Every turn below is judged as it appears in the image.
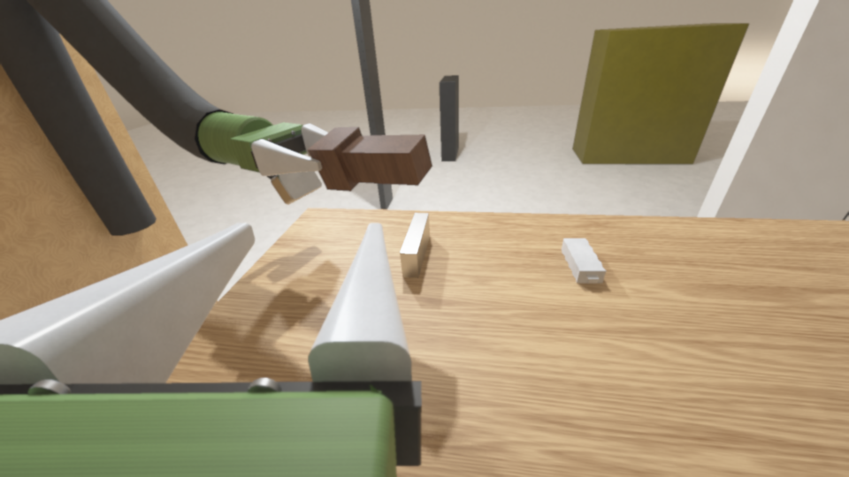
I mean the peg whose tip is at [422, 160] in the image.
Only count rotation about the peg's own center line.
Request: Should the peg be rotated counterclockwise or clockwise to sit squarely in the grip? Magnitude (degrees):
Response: clockwise, 12 degrees

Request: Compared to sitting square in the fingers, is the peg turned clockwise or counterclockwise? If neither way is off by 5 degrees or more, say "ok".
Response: counterclockwise
